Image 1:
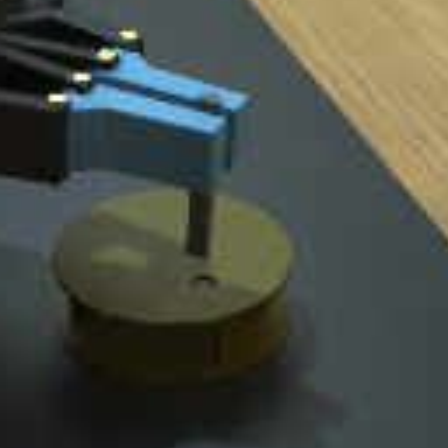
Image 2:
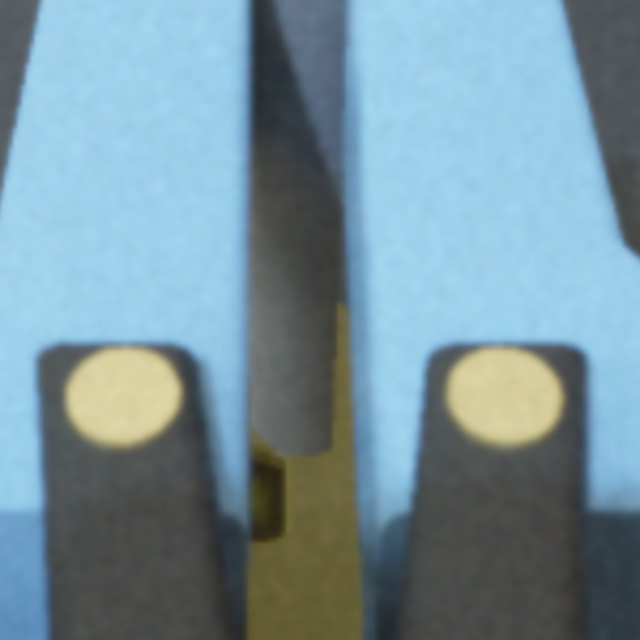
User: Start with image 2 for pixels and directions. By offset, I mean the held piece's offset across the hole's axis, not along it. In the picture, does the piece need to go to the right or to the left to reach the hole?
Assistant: It needs to go to the left.

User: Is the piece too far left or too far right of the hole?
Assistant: right

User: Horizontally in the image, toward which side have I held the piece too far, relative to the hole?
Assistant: The right.

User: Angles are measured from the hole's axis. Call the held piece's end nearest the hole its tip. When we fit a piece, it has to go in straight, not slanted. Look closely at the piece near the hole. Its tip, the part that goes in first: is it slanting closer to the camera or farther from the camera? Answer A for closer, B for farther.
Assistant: A

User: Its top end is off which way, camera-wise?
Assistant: Away from the camera.

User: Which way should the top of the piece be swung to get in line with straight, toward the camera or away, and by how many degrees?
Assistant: Toward the camera, 2°

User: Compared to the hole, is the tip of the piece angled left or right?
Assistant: Right.

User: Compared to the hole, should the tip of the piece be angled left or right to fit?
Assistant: Left.
